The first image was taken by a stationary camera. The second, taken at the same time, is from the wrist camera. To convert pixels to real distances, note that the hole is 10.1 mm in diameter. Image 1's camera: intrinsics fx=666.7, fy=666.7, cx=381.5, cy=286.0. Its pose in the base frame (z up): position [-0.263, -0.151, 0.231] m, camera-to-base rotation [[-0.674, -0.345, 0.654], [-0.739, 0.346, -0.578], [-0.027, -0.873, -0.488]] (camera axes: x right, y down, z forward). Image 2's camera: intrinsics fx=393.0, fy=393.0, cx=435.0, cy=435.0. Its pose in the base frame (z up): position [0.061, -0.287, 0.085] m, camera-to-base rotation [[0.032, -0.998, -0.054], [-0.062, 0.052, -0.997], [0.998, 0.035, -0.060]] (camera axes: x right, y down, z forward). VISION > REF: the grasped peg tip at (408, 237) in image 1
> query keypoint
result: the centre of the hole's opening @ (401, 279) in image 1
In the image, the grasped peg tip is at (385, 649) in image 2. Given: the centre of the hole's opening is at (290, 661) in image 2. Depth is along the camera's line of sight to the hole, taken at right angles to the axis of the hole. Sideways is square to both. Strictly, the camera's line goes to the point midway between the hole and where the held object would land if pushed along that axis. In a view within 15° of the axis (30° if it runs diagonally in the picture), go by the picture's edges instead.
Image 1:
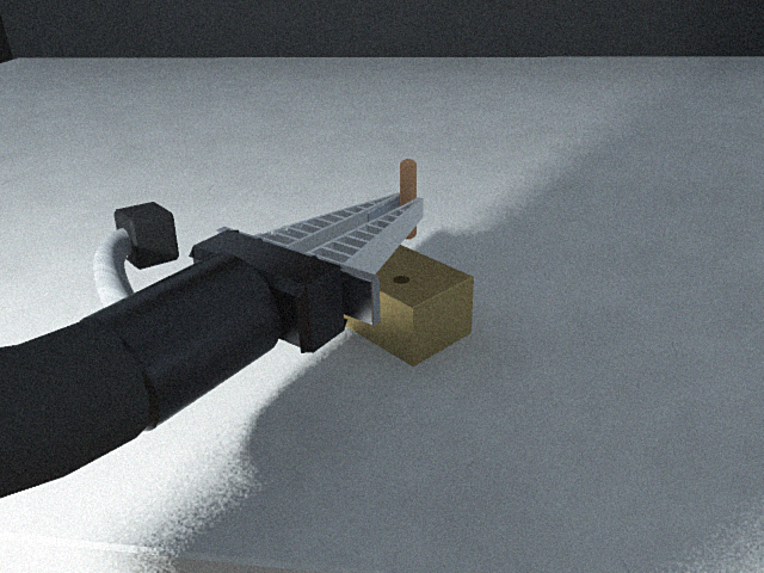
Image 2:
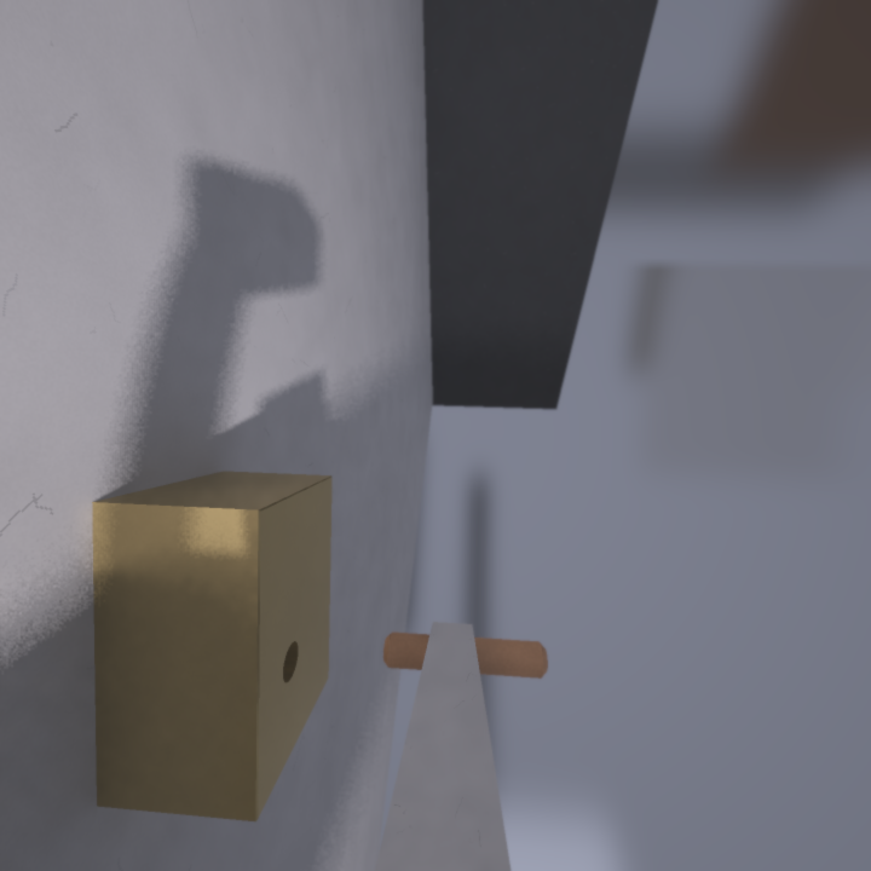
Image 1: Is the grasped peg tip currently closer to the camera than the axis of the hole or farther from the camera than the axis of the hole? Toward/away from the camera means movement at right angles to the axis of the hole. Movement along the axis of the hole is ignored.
farther
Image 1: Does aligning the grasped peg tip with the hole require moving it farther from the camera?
no
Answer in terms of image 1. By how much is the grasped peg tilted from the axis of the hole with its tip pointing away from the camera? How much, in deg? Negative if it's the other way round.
-0.1
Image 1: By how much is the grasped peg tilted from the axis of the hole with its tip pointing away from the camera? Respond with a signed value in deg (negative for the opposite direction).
-0.1
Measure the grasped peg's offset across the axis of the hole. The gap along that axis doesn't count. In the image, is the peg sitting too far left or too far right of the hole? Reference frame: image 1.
Right
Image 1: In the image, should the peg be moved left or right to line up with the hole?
Left
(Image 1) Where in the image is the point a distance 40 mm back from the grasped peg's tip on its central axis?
(408, 171)
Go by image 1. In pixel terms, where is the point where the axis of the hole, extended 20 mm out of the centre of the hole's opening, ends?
(400, 249)
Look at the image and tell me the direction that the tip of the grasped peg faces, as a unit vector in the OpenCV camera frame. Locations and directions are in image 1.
[0.02, 0.87, 0.49]
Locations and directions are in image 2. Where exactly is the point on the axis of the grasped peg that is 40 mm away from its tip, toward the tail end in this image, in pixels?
(522, 658)
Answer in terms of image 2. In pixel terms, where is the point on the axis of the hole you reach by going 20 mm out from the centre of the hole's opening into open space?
(361, 666)
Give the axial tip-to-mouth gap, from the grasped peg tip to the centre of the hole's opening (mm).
25.2 mm
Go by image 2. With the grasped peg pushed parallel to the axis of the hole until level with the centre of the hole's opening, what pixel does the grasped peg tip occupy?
(301, 643)
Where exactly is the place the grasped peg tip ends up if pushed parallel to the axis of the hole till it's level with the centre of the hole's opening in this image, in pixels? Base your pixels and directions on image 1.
(408, 275)
